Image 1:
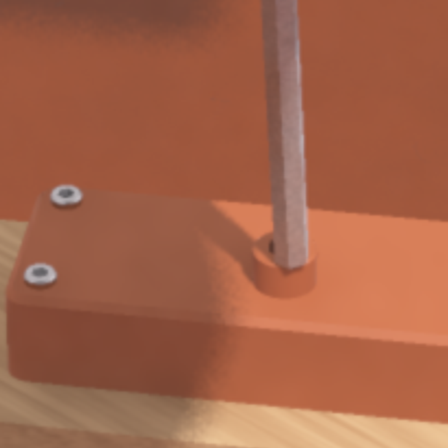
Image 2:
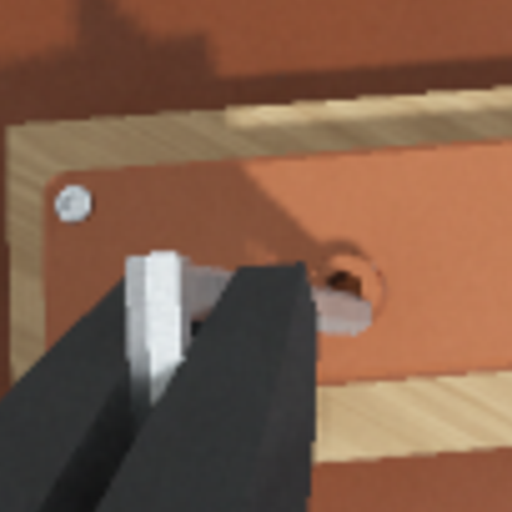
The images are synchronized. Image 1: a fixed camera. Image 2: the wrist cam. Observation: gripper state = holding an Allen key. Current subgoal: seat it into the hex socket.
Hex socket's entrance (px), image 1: (285, 247)
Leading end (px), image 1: (291, 259)
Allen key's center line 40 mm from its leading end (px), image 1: (281, 56)
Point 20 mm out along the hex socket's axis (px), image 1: (287, 145)
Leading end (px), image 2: (354, 314)
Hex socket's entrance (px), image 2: (342, 290)
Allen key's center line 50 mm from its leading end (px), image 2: (239, 298)
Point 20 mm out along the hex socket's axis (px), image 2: (309, 274)
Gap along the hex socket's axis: 0.3 mm
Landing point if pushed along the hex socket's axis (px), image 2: (355, 315)
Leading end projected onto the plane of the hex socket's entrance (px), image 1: (291, 261)

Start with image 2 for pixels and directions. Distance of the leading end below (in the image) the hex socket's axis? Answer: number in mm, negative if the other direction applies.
3.6

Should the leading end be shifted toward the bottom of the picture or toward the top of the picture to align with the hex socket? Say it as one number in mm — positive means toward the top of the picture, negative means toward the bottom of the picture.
3.6

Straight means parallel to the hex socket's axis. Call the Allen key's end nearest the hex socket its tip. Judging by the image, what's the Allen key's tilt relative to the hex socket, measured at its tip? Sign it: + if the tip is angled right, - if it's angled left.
3°

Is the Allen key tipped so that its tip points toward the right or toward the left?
Its tip points toward the right.

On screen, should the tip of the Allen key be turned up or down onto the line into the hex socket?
down

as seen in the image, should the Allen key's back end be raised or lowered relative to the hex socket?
it should be raised.

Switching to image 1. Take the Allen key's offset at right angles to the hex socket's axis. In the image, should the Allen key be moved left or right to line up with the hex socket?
Left
